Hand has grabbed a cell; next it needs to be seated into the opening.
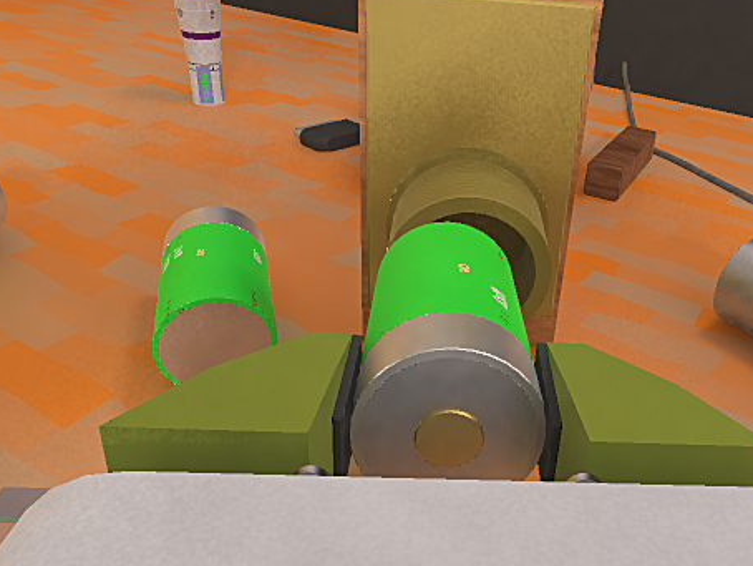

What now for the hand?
Swing the cell's rear end 6° away from the viewer, pivoting on its tip. Move the cell 6 mm to the right and 3 mm away from the viewer. Then slide it straight in.
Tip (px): (445, 285)
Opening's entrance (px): (468, 274)
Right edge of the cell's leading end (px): (512, 284)
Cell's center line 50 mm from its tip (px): (448, 399)
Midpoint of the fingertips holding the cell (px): (448, 370)
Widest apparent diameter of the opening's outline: 135 px
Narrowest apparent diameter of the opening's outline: 117 px
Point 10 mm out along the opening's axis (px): (469, 293)
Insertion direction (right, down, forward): [-0.05, -0.49, 0.87]
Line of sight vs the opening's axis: 30°
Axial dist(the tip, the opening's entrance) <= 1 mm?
No
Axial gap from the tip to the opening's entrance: 11 mm
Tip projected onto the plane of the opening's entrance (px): (446, 263)
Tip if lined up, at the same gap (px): (469, 295)
